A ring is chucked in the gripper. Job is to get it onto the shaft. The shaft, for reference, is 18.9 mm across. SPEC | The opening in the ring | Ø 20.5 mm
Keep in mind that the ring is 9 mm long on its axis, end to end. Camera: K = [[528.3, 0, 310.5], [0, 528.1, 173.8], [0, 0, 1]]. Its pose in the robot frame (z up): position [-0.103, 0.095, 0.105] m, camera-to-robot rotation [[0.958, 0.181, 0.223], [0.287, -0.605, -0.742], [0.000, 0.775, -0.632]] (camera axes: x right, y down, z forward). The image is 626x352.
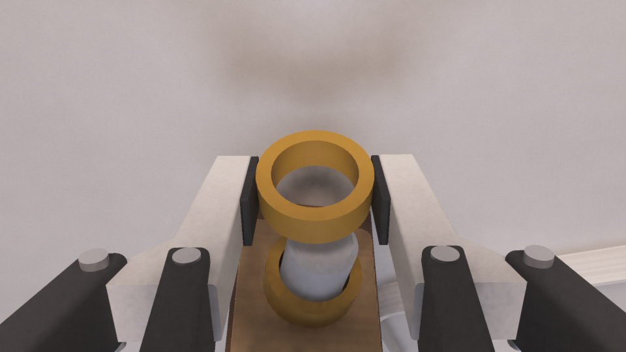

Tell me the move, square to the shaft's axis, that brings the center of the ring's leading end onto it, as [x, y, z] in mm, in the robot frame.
[4.5, 0.6, 4.1]
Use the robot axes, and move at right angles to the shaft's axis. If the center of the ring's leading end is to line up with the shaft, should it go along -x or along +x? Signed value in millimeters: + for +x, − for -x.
5
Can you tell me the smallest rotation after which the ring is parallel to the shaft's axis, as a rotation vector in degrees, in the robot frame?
[1, 0, -10]
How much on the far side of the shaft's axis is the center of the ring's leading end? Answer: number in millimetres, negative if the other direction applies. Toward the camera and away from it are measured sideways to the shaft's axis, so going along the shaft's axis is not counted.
3
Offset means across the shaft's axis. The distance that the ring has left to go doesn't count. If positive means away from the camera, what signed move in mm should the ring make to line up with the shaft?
-3 mm
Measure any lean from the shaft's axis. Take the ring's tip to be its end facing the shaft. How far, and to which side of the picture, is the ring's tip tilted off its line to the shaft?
9.9° to the right
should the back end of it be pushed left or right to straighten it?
right
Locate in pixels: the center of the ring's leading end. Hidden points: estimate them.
(315, 196)
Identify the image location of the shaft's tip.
(324, 239)
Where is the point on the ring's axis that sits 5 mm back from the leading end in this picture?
(315, 184)
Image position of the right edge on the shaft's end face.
(352, 248)
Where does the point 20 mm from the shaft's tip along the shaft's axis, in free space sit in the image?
(340, 193)
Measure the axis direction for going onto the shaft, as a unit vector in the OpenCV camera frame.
[-0.16, 0.62, 0.76]
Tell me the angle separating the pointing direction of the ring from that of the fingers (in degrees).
65.4
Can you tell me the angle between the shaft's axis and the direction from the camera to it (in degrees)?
33.8
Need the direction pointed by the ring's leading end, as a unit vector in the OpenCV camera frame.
[0.01, 0.64, 0.76]
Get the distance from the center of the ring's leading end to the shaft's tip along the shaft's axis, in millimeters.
12
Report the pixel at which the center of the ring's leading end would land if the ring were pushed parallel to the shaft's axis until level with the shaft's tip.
(307, 224)
